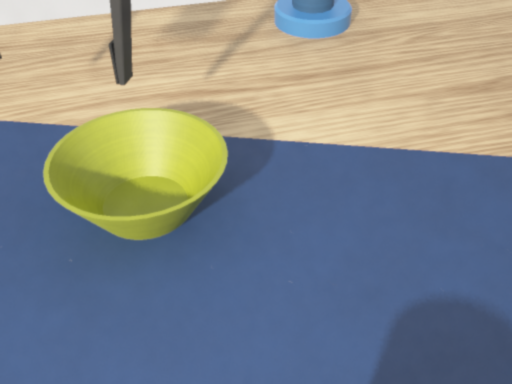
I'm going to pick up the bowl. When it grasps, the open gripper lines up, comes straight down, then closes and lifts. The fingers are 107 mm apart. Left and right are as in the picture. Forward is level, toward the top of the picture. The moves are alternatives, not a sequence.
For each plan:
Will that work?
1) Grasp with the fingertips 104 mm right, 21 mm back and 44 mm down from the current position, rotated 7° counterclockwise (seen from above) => No.
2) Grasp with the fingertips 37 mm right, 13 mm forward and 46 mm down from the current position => No.
